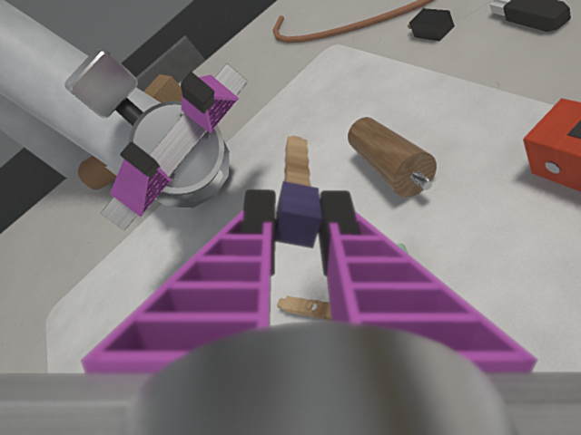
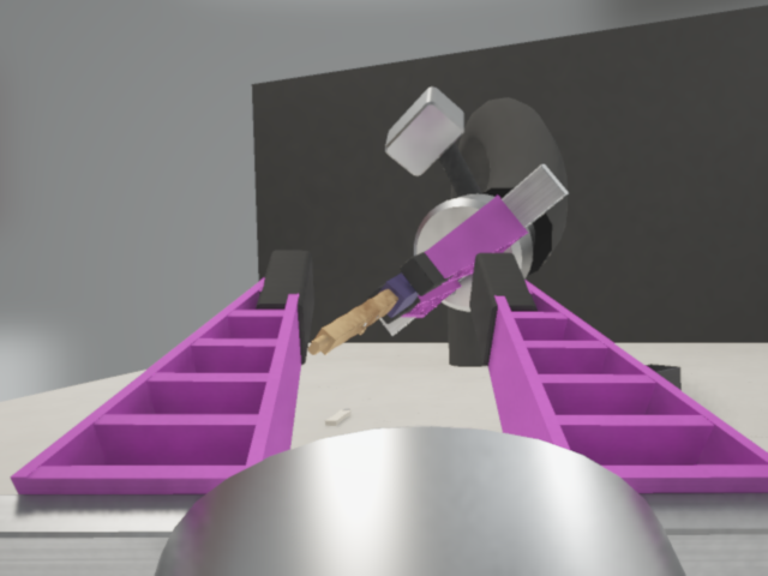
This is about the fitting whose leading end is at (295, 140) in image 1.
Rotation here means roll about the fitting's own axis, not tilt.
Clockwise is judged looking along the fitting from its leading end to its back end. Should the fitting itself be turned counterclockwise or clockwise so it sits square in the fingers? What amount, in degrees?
Clockwise, 11 deg
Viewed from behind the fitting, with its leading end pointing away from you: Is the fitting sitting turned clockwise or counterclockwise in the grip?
Clockwise
